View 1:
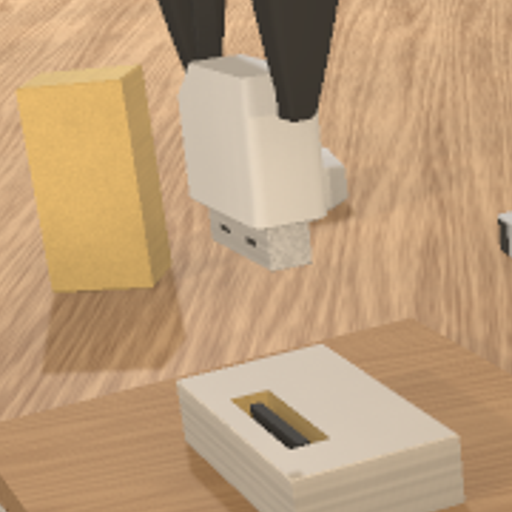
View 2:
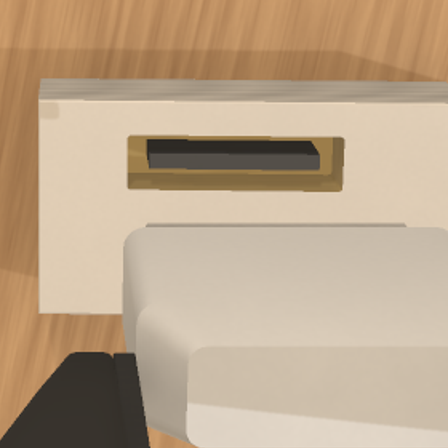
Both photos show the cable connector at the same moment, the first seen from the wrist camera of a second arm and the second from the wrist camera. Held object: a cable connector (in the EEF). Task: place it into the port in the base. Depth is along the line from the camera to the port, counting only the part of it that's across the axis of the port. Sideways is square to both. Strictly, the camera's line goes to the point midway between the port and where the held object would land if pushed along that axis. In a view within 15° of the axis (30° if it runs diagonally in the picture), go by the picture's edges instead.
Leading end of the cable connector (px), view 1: [260, 251]
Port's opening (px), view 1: [278, 418]
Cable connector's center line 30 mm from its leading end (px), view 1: [243, 84]
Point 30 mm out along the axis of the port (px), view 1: [258, 266]
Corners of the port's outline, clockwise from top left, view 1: [229, 399], [268, 389], [331, 438], [289, 449]
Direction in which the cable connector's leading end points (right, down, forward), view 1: [0.10, 0.92, 0.39]
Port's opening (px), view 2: [235, 163]
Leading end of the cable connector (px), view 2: [274, 253]
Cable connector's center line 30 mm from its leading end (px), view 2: [332, 380]
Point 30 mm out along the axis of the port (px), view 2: [265, 238]
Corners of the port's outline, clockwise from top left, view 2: [127, 135], [344, 137], [342, 192], [126, 189]
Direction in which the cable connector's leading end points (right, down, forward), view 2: [0.00, -0.21, 0.98]
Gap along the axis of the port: 32.5 mm
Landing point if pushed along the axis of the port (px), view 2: [239, 169]
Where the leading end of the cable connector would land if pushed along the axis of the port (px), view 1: [281, 416]

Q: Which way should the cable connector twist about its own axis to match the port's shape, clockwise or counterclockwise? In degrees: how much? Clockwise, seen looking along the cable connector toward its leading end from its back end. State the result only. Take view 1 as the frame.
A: 0°

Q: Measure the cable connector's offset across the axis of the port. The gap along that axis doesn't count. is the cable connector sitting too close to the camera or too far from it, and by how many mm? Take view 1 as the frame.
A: too far from the camera, 1.0 mm

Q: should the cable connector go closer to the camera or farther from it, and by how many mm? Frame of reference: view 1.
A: closer to the camera, 1.0 mm

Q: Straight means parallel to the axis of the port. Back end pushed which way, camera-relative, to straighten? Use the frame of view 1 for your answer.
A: Toward the camera.

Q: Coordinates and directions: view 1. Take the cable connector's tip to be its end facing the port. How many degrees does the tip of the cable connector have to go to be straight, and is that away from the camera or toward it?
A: 2°, away from the camera

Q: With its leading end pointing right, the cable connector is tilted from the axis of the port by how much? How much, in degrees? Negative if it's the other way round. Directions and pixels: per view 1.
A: -1

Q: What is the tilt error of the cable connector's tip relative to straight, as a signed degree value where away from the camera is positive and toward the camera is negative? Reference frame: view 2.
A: -3°

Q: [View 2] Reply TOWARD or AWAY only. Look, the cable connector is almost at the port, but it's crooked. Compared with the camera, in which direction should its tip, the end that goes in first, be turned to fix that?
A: AWAY
